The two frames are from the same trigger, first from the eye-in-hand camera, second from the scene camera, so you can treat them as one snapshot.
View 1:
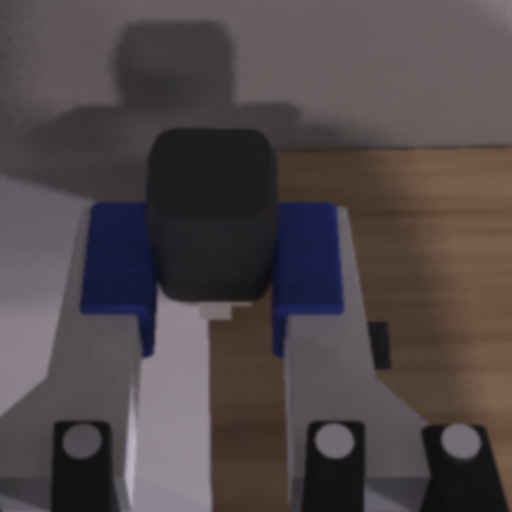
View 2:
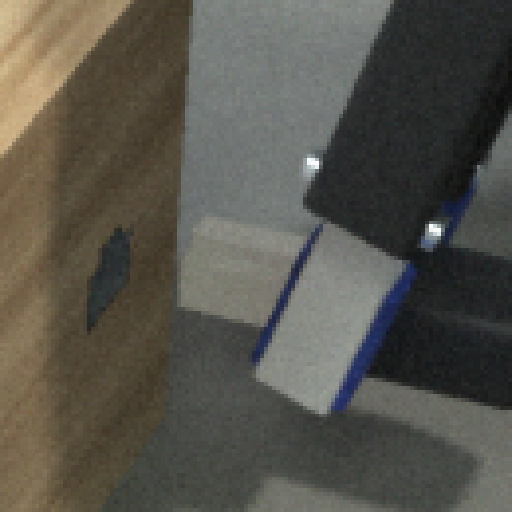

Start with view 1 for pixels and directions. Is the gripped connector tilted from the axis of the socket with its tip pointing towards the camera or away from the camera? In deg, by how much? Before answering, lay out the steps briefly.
Tip at (215, 287)
30 mm back along its center line: (213, 226)
If it were straight, that would be at (210, 216)
The difference has a component of 9.9 px towards the camera
At about 6.73 px/mm, that's 9.9 / 6.73 = 1.5 mm
Its tail end leans asin(1.5 / 30) = 3° that way, so its tip points away from the camera
Answer: Away, 3 deg
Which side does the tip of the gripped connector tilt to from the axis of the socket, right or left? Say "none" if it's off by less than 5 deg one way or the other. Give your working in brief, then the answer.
Tip at (215, 287)
30 mm back along its center line: (213, 226)
If it were straight, that would be at (210, 216)
The difference has a component of 4.1 px right
At about 7.22 px/mm, that's 4.1 / 7.22 = 0.6 mm
Its tail end leans asin(0.6 / 30) = 1° that way, so its tip points left
Answer: none
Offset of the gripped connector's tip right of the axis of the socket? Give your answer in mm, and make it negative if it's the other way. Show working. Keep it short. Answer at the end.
Tip at (215, 287), socket at (349, 346)
Gap along the axis ≈ 3.1 mm
Pushed straight in, it lands at (216, 293)
Its miss has a component of 139.3 px left
Scale that way ≈ 5.99 px/mm
Offset = 139.3 / 5.99 = 23.3 mm
Answer: -23.3
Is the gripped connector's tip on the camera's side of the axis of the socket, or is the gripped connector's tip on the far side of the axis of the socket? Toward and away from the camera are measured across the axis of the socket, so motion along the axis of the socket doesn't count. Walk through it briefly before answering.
View 1: tip at (215, 287), socket at (349, 346)
View 2: tip at (195, 261), socket at (108, 280)
Let g be the gap along the axis, d the offset away from view 1's camera, and s the offset to the right in view 1
s ≈ -23.2 mm
In view 1 it looks 1.3 mm out along the axis: 0.29 g + 0.93 d + 0.22 s = 1.3
In view 2 it looks 10.0 mm out along the axis: 0.95 g + 0.13 d - 0.26 s = 10.0
Solving: g = 3.4 mm, d = 5.8 mm
Answer: Far side
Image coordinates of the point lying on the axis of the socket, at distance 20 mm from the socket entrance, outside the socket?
(363, 308)
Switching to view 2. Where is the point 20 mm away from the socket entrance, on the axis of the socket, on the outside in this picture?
(263, 322)
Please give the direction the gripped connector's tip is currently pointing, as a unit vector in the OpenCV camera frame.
[-0.92, -0.23, 0.33]
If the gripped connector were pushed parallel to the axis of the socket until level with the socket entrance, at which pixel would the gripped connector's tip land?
(172, 255)
